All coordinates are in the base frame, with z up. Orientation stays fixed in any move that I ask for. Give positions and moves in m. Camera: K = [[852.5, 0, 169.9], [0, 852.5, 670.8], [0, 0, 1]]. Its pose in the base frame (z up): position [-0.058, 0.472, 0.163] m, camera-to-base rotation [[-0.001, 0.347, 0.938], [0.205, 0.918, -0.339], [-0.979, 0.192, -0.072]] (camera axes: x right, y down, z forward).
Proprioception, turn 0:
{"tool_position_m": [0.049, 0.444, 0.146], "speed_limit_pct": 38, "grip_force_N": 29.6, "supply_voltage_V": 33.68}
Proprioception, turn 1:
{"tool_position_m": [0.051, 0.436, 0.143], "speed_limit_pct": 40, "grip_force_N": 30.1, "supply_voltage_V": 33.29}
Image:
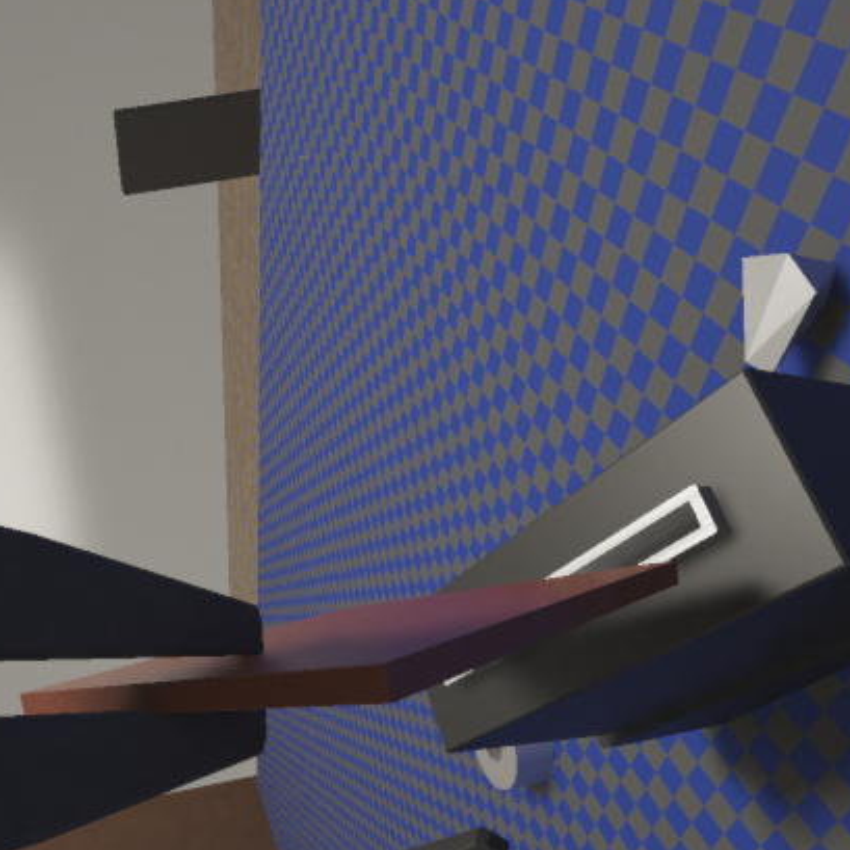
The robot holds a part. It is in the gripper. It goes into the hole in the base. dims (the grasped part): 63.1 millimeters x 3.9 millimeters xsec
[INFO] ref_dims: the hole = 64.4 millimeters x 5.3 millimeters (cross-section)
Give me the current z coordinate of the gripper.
0.143 m
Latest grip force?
30.1 N
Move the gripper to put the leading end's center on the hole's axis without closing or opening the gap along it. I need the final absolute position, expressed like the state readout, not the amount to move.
[0.053, 0.436, 0.144]
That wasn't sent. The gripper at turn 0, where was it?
[0.049, 0.444, 0.146]
